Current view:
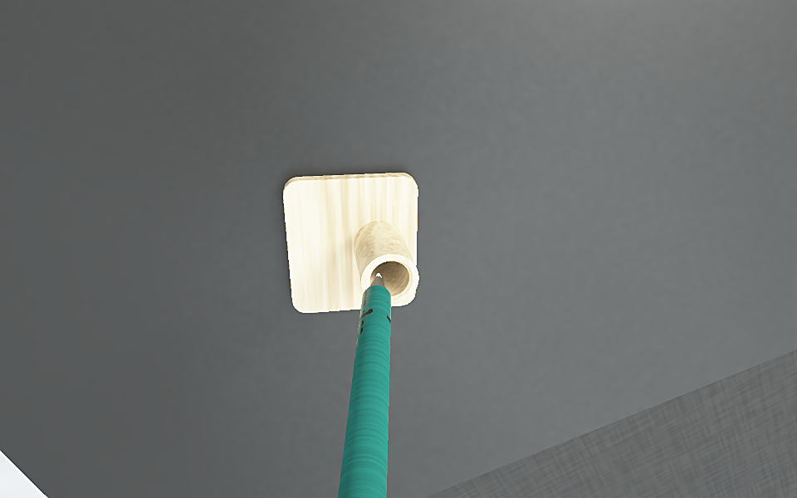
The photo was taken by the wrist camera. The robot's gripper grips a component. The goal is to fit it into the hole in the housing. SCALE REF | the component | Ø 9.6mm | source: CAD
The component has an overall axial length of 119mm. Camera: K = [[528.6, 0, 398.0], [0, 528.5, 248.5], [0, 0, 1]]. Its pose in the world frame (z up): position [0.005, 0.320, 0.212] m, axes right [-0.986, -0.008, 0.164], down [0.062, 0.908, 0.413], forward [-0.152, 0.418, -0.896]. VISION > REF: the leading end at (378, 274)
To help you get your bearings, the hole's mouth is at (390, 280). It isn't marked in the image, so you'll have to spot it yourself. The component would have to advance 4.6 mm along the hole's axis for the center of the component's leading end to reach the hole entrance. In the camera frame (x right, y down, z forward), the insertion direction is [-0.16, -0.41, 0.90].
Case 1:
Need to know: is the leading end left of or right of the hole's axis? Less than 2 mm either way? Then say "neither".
left

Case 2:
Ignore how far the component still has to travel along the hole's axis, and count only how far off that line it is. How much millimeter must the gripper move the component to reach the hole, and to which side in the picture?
3.4 mm to the right

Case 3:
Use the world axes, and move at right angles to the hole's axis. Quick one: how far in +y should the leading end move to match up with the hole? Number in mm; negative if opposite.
5.5
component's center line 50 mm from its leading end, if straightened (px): (402, 357)
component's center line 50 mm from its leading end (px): (372, 359)
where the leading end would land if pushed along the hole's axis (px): (376, 268)

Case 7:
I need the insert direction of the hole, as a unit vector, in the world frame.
[0.00, 0.00, -1.00]

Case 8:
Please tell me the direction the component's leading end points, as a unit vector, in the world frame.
[-0.16, -0.01, -0.99]

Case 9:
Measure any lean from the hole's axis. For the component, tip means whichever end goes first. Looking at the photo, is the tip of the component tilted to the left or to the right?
To the right.

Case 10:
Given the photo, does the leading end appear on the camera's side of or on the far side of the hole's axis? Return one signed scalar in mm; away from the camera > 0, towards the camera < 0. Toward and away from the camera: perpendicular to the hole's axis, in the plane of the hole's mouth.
-6.5

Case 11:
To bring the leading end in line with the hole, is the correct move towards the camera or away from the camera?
away

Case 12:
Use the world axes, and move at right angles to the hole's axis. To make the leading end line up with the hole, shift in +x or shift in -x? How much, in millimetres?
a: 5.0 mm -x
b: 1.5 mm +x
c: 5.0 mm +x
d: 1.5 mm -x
a

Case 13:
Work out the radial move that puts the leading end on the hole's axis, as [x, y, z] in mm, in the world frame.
[-5.0, 5.5, 0.0]
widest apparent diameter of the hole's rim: 40 px
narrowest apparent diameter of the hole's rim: 35 px
